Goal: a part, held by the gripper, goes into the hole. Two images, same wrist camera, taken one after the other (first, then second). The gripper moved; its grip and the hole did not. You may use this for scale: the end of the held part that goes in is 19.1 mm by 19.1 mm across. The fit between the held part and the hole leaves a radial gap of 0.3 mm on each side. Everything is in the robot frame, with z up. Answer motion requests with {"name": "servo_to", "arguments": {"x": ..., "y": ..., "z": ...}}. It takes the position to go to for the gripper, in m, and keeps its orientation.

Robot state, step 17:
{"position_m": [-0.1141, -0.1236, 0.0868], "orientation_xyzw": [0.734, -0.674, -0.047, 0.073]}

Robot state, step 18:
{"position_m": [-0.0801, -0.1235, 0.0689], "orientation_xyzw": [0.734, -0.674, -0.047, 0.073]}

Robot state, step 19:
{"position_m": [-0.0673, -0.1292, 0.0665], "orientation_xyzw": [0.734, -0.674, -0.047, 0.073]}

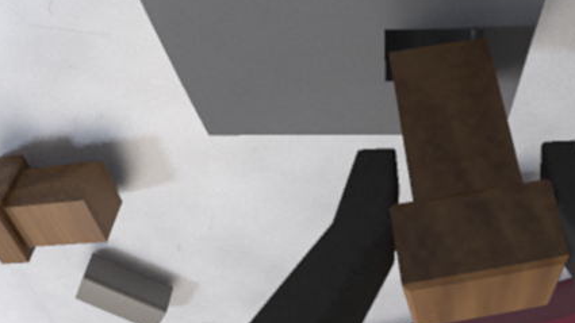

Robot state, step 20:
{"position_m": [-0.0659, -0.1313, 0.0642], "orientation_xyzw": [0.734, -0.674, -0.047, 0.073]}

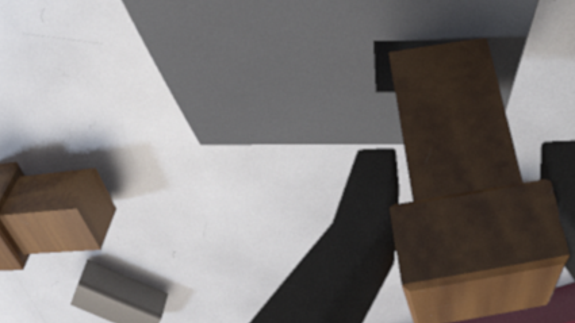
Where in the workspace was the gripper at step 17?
[-0.1141, -0.1236, 0.0868]
